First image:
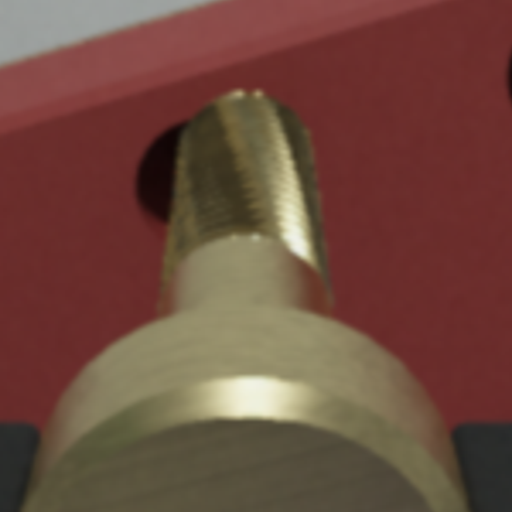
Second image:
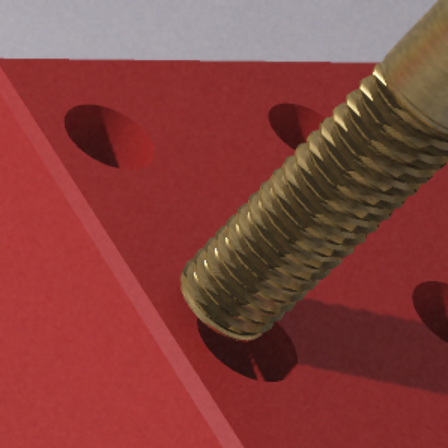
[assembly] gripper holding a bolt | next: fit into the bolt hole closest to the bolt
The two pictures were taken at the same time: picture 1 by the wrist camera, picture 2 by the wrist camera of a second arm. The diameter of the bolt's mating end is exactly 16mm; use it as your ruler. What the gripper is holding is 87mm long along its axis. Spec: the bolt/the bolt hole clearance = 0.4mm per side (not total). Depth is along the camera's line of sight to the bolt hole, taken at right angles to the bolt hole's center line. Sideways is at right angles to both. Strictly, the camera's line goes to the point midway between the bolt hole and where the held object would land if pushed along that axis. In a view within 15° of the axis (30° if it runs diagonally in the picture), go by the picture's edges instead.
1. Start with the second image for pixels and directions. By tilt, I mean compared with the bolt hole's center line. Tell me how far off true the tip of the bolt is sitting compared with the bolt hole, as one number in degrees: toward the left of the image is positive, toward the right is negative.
8°
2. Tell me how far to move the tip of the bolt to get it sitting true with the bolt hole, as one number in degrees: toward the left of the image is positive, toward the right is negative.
-8°
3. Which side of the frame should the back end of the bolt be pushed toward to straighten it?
Left
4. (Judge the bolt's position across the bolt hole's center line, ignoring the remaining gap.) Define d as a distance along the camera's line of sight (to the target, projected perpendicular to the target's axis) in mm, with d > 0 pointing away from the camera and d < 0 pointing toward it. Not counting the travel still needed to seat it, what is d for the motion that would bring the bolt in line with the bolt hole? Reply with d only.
-0.8
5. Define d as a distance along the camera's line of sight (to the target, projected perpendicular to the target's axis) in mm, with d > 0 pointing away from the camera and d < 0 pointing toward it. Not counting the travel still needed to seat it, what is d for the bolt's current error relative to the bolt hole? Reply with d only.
0.8
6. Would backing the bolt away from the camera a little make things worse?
Yes
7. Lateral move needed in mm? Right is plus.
6.5 mm
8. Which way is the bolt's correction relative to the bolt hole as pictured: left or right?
Right
